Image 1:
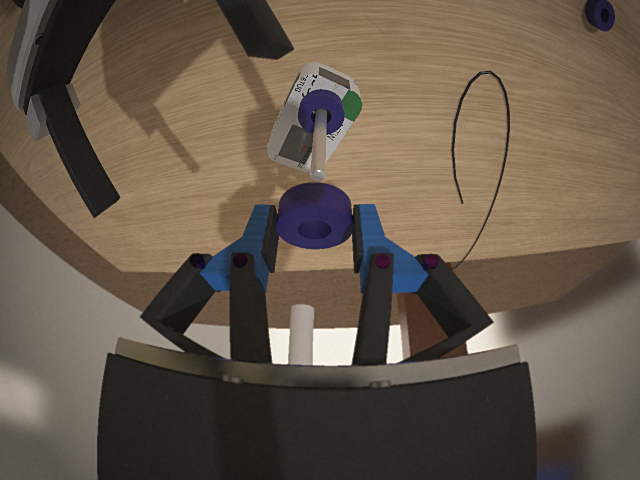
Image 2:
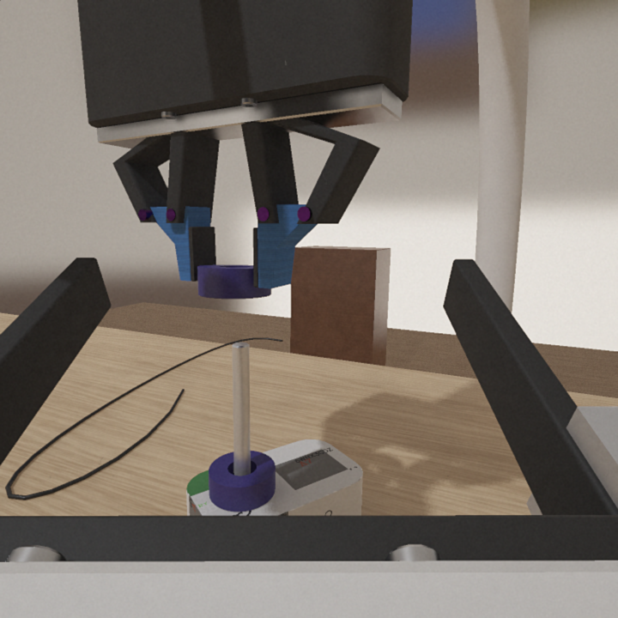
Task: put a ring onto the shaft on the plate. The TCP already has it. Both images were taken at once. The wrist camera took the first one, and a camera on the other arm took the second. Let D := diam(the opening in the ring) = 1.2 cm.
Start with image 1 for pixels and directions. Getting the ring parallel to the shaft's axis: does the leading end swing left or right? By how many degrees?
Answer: right, 1 deg
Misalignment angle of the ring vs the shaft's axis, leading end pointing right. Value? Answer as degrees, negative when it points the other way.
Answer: -1
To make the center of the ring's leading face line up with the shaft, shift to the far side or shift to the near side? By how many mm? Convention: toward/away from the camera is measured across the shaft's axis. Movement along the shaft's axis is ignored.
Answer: far side, 3 mm
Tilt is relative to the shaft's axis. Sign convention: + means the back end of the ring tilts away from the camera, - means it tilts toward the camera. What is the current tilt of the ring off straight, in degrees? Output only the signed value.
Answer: +2
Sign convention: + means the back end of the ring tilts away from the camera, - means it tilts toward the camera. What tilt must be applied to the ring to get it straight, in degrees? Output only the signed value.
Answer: -2
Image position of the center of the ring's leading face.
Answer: (315, 206)
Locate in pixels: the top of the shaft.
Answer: (317, 176)
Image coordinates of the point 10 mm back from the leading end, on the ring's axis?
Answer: (314, 228)
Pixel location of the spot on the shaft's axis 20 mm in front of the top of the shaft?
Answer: (315, 211)
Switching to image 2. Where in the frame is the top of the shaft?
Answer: (240, 344)
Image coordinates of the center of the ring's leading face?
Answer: (235, 294)
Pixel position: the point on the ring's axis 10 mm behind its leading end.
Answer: (235, 268)
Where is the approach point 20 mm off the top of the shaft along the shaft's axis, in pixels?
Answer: (240, 294)
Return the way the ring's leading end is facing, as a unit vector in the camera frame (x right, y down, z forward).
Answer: [-0.02, 0.99, 0.13]
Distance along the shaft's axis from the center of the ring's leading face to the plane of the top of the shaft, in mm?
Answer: 20 mm
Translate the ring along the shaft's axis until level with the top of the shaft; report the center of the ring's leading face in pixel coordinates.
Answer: (236, 345)
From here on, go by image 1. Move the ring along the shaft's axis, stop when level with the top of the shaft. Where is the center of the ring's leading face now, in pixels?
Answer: (317, 171)
